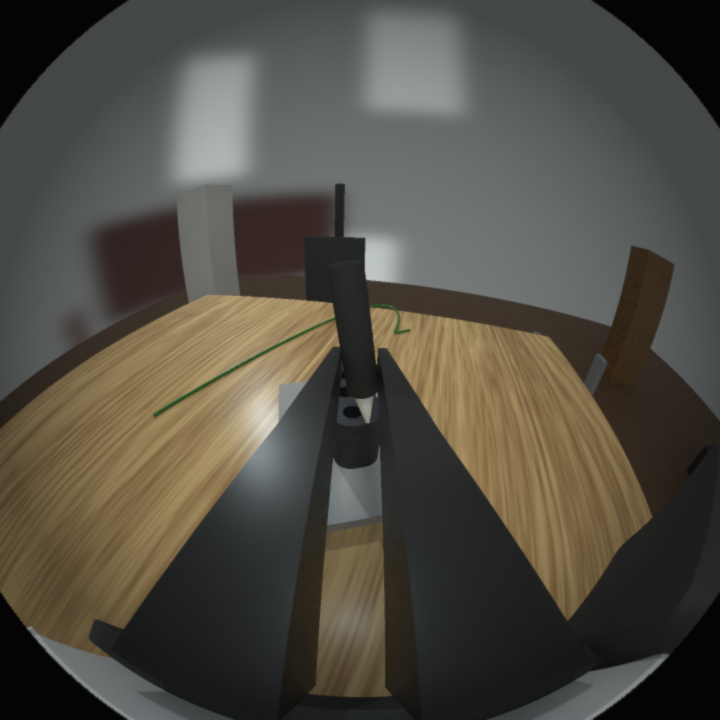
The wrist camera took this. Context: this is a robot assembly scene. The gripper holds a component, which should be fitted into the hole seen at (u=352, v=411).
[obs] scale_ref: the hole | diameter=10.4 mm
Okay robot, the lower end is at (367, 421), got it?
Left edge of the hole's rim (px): (342, 411)
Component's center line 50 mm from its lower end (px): (353, 323)
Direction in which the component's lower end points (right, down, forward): [0.13, 0.90, 0.41]
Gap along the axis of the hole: 3.1 mm
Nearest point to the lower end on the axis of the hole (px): (352, 407)
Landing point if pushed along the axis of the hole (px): (367, 426)
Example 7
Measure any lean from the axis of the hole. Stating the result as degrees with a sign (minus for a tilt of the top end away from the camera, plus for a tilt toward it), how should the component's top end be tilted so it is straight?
+5°
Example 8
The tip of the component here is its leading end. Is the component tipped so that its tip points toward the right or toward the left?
Its tip points toward the right.
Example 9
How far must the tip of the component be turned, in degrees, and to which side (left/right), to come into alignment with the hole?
9 degrees, left
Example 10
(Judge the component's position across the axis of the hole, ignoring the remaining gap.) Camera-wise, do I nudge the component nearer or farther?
farther
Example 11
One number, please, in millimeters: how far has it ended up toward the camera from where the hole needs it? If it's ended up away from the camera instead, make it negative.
+10.7 mm
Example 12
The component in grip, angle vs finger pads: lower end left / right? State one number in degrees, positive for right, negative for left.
9
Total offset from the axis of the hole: 13.3 mm
